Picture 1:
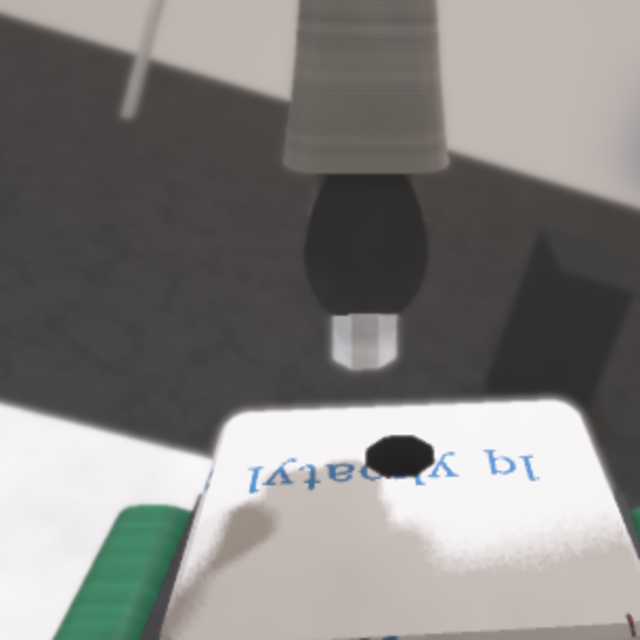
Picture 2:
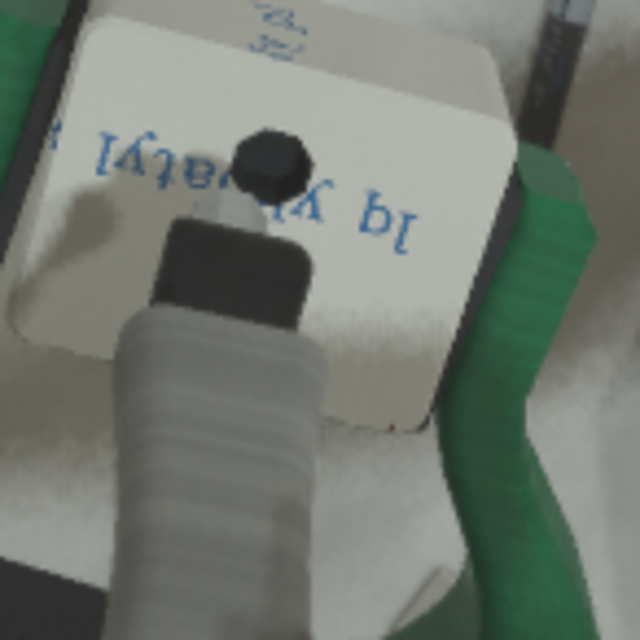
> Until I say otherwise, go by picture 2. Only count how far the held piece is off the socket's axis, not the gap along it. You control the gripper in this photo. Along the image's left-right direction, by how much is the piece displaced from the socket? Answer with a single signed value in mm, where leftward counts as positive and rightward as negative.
+2.9 mm

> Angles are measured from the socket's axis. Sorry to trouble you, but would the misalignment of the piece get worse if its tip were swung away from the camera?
No

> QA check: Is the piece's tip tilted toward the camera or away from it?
The tip is tilted 2.9° toward the camera.

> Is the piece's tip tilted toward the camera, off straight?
Yes.
